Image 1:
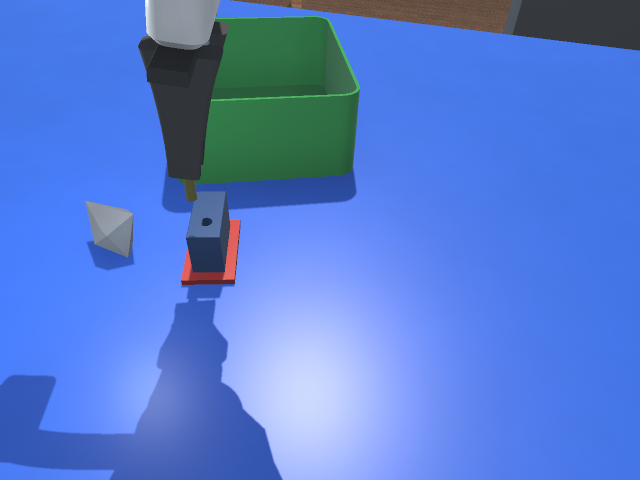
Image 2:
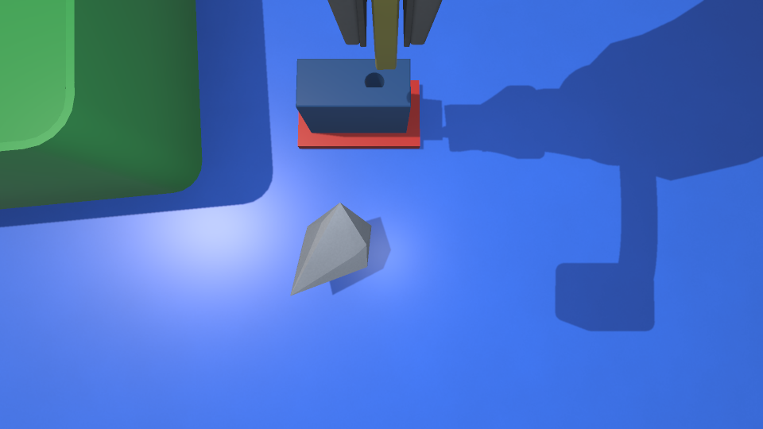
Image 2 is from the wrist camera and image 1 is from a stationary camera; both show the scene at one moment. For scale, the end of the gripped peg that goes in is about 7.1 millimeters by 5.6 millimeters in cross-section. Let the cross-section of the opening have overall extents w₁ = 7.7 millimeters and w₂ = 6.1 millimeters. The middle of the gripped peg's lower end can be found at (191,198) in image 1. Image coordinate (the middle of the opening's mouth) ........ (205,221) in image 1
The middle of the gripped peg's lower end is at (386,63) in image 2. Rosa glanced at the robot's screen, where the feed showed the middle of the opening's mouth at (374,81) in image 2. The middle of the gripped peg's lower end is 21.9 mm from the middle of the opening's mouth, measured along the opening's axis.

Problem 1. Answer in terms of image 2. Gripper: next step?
Move the gripped peg 4.3 mm left and 5.4 mm away from the camera. Then slide it straight in.
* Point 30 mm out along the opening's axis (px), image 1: (199,182)
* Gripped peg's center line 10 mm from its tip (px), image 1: (188,184)
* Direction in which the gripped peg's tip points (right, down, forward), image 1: [-0.04, 0.74, 0.67]
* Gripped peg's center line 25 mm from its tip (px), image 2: (385,10)
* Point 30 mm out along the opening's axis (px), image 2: (371,33)
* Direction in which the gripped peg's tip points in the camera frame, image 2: [0.01, 0.12, 0.99]
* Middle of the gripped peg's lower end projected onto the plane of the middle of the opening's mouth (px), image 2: (385,94)
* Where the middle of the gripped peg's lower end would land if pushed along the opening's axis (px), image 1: (196,226)
